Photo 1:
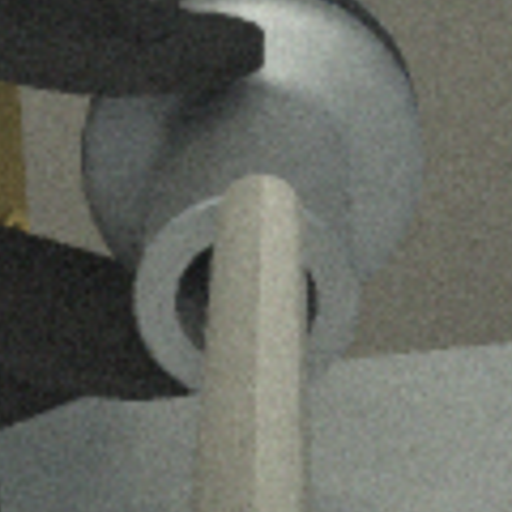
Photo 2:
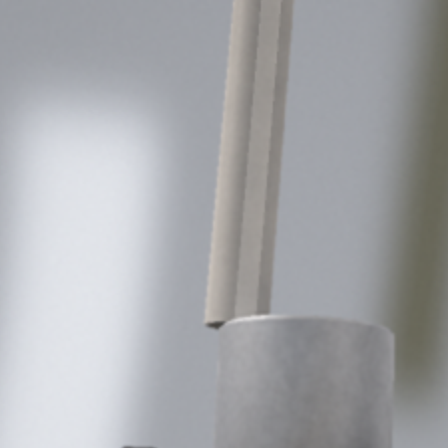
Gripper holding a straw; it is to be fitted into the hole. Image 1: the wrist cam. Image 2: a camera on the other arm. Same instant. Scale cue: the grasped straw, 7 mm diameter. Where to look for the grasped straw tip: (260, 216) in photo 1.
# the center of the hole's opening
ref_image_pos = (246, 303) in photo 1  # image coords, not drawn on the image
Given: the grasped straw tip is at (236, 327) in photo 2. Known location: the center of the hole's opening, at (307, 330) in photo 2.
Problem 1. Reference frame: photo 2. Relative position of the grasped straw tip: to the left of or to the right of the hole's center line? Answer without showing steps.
Left
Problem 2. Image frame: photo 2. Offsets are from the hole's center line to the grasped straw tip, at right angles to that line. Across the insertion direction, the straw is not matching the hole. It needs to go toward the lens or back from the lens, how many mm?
Toward the lens, 1.4 mm.
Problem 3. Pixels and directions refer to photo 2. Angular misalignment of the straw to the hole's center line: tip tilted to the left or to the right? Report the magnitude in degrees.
Left, 1.7°
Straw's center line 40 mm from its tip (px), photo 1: (252, 469)
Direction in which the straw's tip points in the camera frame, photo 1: [0.04, -0.48, 0.88]
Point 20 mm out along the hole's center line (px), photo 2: (313, 153)
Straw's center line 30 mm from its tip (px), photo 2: (258, 70)
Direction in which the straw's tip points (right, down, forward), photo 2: [-0.07, 0.98, -0.16]
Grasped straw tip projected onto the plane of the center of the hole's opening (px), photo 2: (236, 329)
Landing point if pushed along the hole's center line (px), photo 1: (260, 215)
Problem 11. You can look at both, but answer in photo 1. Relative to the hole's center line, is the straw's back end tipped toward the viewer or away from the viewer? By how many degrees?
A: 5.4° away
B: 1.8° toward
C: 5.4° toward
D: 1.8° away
D
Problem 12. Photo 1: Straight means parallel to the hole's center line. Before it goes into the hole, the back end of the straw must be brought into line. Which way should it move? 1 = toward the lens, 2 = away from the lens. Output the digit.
1
